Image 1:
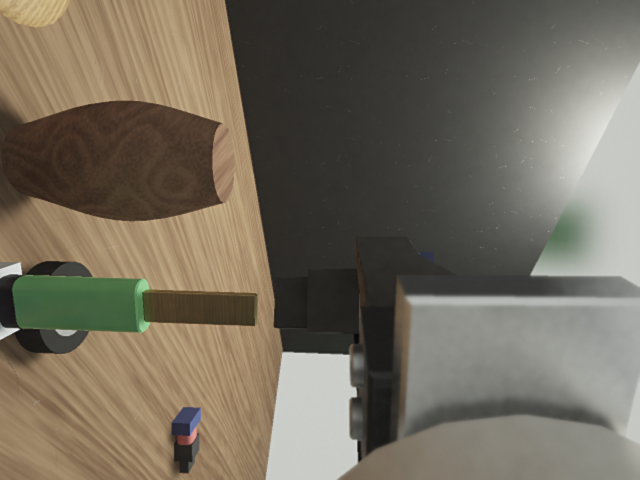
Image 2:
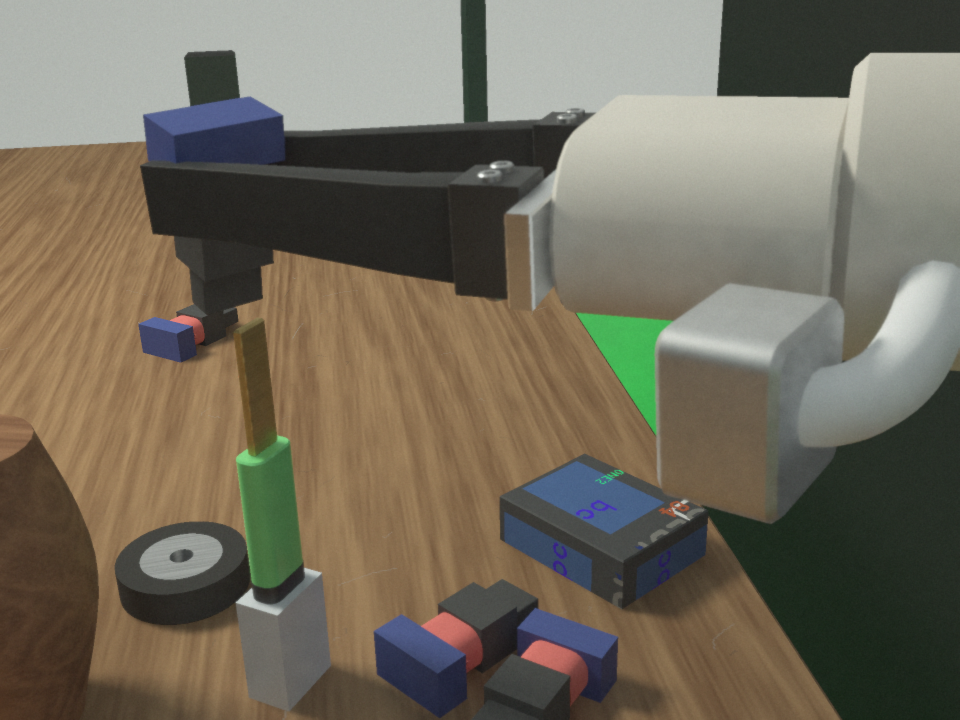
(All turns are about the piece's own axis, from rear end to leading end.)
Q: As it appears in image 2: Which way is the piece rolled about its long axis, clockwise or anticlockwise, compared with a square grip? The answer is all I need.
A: Clockwise
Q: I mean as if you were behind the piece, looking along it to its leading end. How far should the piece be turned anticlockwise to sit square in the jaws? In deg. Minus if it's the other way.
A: +31
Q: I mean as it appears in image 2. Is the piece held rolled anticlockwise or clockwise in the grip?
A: Clockwise
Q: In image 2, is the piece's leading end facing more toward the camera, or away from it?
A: Away
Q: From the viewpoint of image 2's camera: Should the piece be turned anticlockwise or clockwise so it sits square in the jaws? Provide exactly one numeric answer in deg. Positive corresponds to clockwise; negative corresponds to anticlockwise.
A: -31
